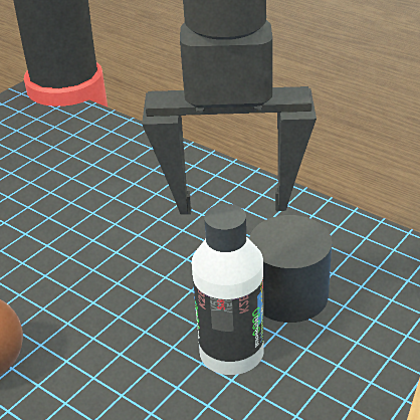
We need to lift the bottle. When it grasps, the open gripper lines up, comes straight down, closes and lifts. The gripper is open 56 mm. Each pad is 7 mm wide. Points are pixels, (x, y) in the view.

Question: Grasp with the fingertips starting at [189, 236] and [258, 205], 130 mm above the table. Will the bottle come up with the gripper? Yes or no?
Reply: Yes
